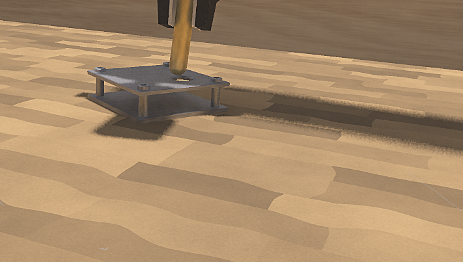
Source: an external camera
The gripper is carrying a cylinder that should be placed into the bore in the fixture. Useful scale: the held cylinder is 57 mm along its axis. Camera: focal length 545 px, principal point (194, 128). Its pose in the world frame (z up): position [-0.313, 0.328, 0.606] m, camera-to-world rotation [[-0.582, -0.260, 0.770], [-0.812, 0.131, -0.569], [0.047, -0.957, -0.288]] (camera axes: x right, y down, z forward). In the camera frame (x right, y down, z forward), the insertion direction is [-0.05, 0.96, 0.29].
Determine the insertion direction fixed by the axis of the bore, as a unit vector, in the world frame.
[0.00, 0.00, -1.00]

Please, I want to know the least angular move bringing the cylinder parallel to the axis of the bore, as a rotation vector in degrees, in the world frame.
[-2, 6, 0]

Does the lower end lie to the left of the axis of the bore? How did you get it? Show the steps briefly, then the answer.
Lower end at (176, 74), bore at (182, 78)
Gap along the axis ≈ 2.1 mm
Pushed straight in, it lands at (176, 78)
Its miss has a component of 5.7 px to the left
Scale that way ≈ 1.73 px/mm
Offset = 5.7 / 1.73 = 3.3 mm
Answer: yes

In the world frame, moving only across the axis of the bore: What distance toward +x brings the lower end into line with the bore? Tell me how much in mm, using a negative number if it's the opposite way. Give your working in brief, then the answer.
Move to the right ≈ 3.3 mm, along [-0.57, -0.82, 0.00]
Move further from the camera ≈ 1.6 mm, along [0.82, -0.57, 0.00]
x: 3.3 × -0.57 + 1.6 × 0.82 = -0.6 mm
Answer: -0.6

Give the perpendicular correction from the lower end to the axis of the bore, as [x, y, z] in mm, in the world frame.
[-0.5, -3.6, 0.0]

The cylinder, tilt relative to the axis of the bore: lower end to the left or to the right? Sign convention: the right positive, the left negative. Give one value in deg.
-5

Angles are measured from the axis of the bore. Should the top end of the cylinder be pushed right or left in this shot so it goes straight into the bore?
Left.

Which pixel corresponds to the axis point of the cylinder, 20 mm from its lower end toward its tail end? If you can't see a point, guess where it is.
(181, 40)

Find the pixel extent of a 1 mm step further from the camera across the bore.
0.3

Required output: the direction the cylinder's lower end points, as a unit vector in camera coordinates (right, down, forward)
[-0.14, 0.93, 0.35]

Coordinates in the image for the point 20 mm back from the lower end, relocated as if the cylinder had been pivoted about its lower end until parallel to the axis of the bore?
(178, 39)
